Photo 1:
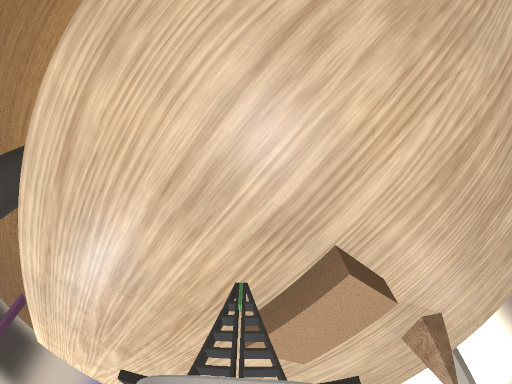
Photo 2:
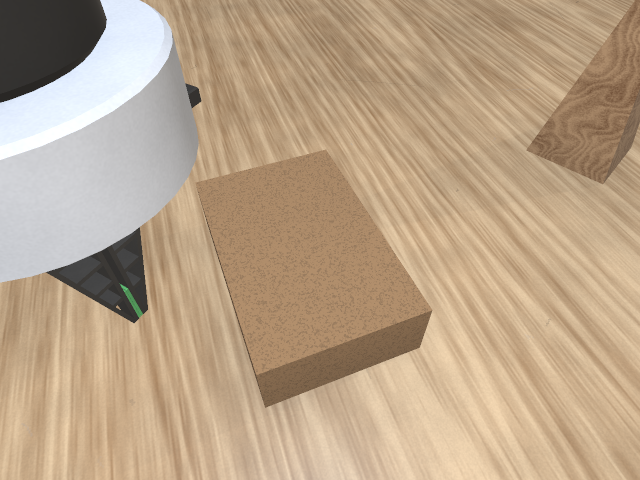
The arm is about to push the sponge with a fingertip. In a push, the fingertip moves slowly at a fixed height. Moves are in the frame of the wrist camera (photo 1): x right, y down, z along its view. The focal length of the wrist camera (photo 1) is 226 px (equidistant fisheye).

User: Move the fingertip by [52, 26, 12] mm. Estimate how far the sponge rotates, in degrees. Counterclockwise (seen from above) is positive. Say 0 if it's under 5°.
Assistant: -13

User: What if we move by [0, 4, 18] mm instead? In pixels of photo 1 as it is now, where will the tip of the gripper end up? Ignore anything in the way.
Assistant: [243, 281]
